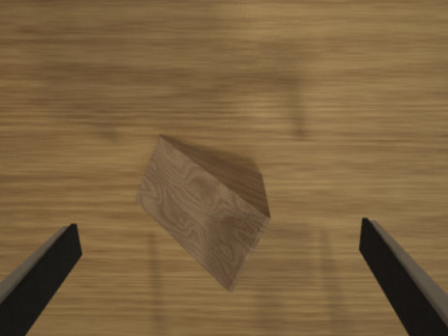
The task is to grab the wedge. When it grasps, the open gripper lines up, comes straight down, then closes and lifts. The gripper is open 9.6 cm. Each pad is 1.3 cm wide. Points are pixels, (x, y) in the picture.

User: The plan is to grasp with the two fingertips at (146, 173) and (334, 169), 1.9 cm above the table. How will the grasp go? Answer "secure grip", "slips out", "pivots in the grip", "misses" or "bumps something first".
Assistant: slips out
